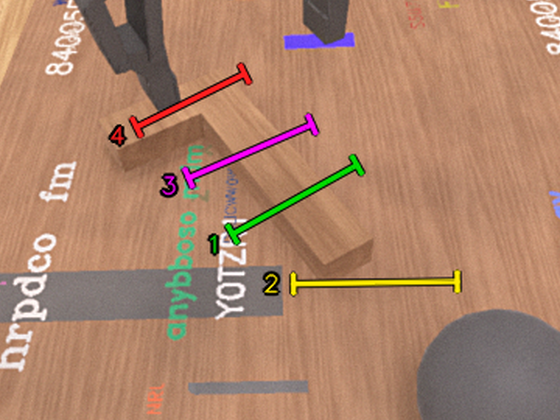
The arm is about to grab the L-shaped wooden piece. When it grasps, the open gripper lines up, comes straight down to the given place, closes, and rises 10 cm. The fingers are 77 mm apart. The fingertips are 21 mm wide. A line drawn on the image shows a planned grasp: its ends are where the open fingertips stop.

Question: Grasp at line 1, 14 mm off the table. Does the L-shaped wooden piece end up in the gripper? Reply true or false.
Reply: true
